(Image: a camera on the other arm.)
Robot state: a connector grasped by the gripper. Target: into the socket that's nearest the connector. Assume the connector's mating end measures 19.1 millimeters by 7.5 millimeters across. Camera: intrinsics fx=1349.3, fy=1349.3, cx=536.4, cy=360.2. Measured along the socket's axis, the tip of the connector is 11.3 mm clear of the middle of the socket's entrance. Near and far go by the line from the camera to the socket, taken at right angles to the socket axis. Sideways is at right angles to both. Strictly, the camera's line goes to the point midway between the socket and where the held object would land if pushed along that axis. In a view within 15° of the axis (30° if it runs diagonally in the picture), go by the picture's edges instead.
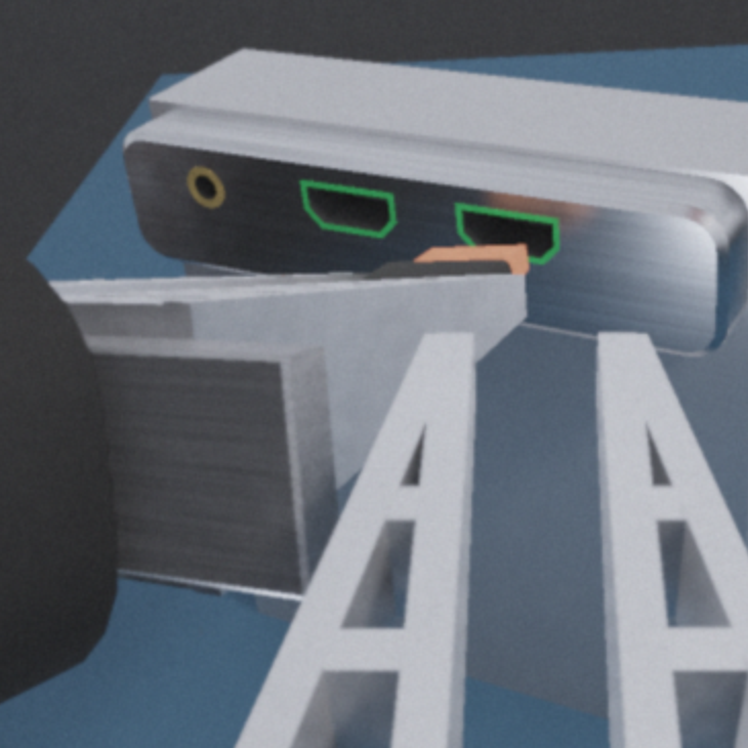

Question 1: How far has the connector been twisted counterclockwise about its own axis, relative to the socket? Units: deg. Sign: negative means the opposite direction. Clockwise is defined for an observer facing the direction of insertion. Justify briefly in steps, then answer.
Across its leading end, its midline runs from (478, 246) to (485, 284)
Matched to the socket, that would run from (481, 246) to (482, 284)
So it's rolled about 9° counterclockwise
Final answer: 9
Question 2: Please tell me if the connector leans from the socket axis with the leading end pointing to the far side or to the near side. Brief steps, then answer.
Leading end at (482, 265)
10 mm back along its center line: (458, 282)
If it were straight, that would be at (456, 289)
The difference has a component of 5.9 px to the near side
At about 4.23 px/mm, that's 5.9 / 4.23 = 1.4 mm
Its tail end leans asin(1.4 / 10) = 8° that way, so its leading end points to the far side
Final answer: Far side
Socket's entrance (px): (507, 235)
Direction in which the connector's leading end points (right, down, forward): [0.38, -0.37, 0.85]
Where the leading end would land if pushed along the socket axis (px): (509, 239)
